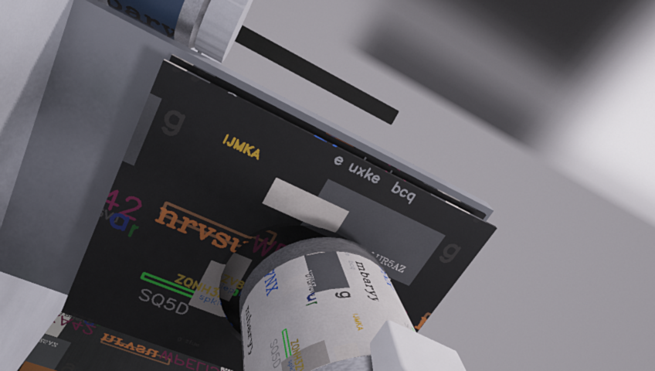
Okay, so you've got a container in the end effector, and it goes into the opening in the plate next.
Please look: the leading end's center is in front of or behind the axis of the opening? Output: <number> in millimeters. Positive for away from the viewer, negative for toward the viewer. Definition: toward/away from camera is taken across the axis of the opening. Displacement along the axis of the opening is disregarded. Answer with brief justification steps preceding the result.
Leading end at (314, 295), opening at (298, 294)
Gap along the axis ≈ 9.9 mm
Pushed straight in, it lands at (313, 281)
Its miss has a component of 12.8 px toward the viewer
Scale that way ≈ 1.89 px/mm
Offset = 12.8 / 1.89 = 6.8 mm
=> -6.8

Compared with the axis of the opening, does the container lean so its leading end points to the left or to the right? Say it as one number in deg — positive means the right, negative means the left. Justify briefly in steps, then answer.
Leading end at (314, 295)
30 mm back along its center line: (330, 352)
If it were straight, that would be at (318, 348)
The difference has a component of 12.2 px to the right
At about 2.8 px/mm, that's 12.2 / 2.8 = 4.4 mm
Its tail end leans asin(4.4 / 30) = 8° that way, so its leading end points to the left
=> -8

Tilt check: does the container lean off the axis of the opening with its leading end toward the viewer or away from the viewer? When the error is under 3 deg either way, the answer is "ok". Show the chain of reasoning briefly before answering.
Leading end at (314, 295)
30 mm back along its center line: (330, 352)
If it were straight, that would be at (318, 348)
The difference has a component of 6.4 px away from the viewer
At about 2.15 px/mm, that's 6.4 / 2.15 = 3.0 mm
Its tail end leans asin(3.0 / 30) = 6° that way, so its leading end points toward the viewer
=> Toward

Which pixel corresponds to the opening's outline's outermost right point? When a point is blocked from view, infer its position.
(375, 290)

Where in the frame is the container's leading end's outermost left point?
(244, 306)

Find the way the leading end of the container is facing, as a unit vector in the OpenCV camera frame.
[-0.22, -0.48, 0.85]

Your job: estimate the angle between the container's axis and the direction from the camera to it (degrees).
44 deg
